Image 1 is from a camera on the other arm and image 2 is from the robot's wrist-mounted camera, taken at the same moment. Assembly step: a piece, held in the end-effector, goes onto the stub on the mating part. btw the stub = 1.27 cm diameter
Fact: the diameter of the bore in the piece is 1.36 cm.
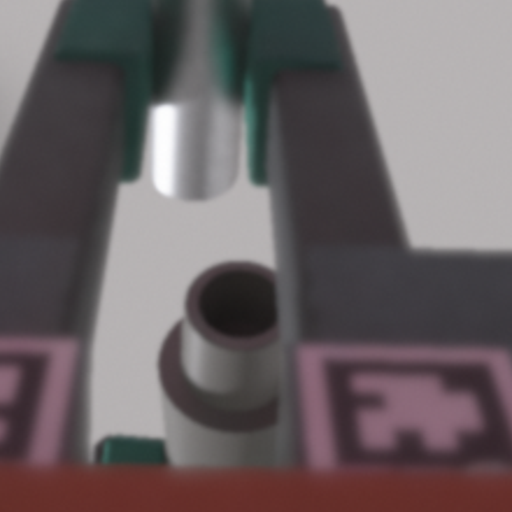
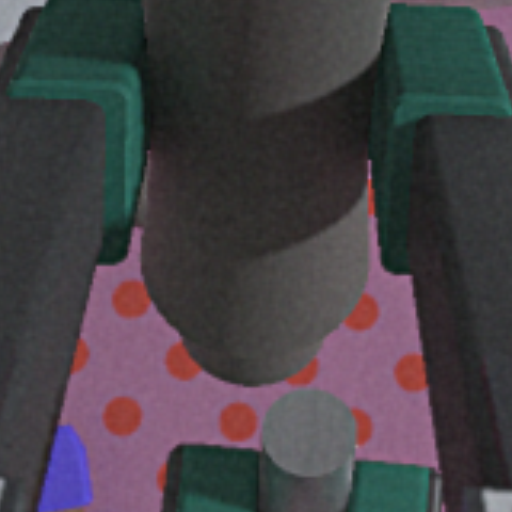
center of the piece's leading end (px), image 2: x=253, y=318
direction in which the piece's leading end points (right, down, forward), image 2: [-0.08, 0.61, 0.79]
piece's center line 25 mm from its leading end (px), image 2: x=257, y=210
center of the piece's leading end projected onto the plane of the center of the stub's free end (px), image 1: x=250, y=176
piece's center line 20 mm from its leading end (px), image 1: x=234, y=379
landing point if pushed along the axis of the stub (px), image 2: x=248, y=434
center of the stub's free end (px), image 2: x=309, y=431
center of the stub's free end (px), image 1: x=195, y=167

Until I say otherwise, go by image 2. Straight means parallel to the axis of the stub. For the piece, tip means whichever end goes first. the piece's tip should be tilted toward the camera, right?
yes

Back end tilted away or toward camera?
toward
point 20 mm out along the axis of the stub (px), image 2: x=317, y=357
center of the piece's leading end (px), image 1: x=240, y=303
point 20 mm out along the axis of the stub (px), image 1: x=191, y=254
